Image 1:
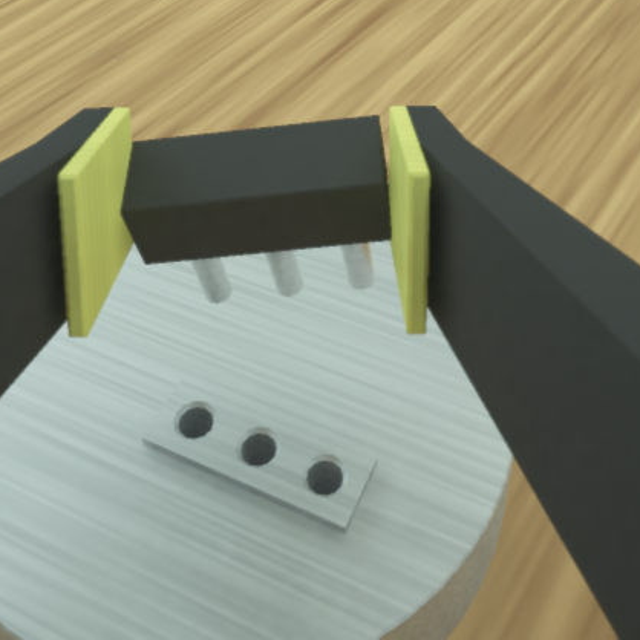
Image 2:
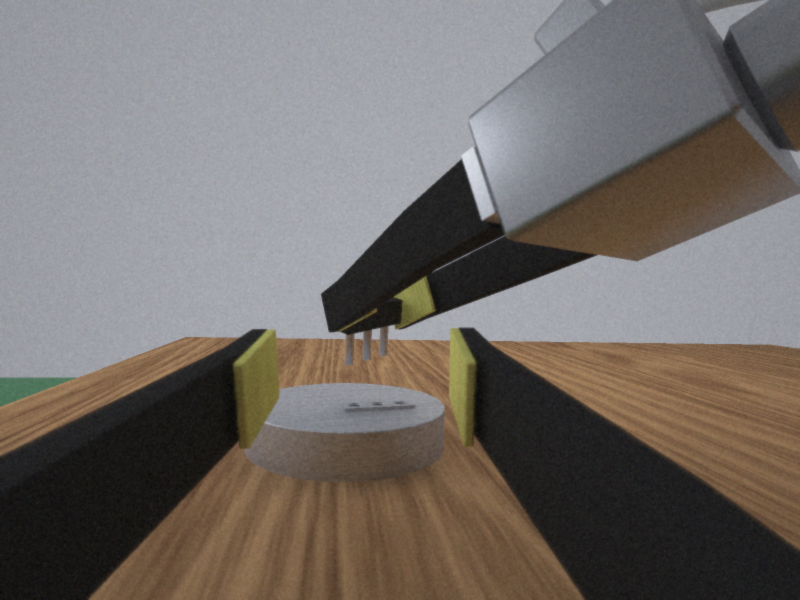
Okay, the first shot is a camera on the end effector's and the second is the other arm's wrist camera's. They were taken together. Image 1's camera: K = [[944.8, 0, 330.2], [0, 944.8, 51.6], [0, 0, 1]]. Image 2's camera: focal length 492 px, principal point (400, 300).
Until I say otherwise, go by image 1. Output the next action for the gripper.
Swing the held plug's top 8° right and 9° to the far side, pivoting on its leading end. Turn it 25° clockwise, as seen from its top. Move the held plug 7 mm left and 16 mm to the near side. Then push it straight in.
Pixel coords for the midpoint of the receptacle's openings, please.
(258, 446)
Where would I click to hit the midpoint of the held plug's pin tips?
(289, 284)
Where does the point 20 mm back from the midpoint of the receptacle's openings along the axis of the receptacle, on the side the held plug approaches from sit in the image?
(251, 369)
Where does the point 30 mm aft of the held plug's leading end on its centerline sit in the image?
(255, 171)
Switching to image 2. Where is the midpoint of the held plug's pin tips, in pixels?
(366, 358)
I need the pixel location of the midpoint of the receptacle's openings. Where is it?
(377, 403)
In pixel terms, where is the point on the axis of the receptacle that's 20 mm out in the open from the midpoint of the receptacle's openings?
(378, 365)
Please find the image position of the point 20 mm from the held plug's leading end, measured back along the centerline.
(367, 323)
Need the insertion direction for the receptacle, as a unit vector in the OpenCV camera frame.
[-0.03, 1.00, 0.03]
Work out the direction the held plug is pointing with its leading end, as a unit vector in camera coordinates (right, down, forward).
[-0.05, 0.97, 0.24]
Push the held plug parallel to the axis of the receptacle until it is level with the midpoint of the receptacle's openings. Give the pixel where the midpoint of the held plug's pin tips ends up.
(365, 396)
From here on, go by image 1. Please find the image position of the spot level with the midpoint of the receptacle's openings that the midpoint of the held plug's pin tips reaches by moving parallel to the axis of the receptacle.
(293, 363)
